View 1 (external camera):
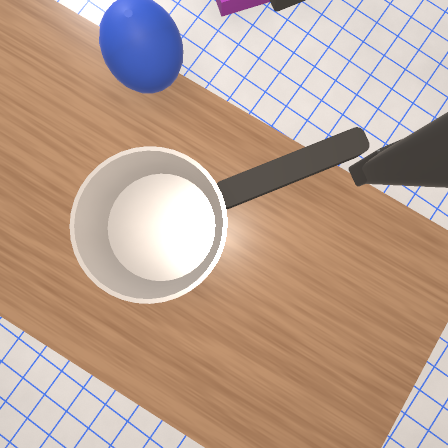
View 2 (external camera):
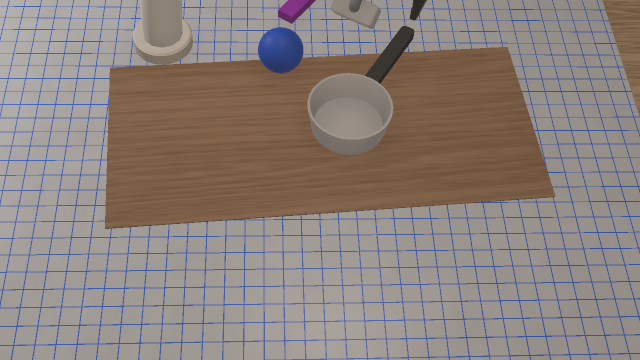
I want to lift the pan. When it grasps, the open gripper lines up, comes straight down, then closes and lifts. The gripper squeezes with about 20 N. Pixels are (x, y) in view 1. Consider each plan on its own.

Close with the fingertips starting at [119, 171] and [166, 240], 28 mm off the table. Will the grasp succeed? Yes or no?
No

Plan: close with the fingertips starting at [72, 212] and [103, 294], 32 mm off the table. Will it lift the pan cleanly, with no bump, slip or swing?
No
